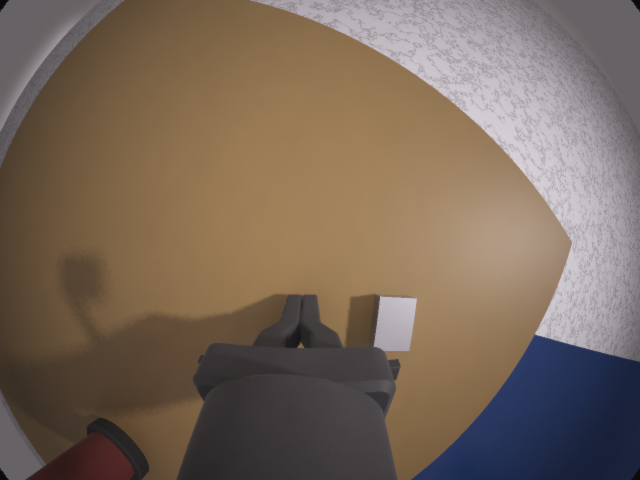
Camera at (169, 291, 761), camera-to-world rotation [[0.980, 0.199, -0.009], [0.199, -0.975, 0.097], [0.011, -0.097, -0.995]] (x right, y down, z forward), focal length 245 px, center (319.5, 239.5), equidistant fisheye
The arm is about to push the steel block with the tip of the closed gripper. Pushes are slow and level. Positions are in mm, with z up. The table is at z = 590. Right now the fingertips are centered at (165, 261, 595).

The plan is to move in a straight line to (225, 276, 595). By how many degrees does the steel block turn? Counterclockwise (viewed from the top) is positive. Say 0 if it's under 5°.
-22
